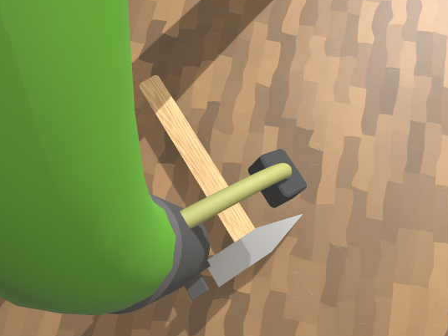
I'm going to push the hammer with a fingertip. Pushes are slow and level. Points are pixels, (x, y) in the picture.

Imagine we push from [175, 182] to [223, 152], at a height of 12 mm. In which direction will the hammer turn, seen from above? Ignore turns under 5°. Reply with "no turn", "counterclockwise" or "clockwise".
clockwise

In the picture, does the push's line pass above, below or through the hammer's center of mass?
Above it

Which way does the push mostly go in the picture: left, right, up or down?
right
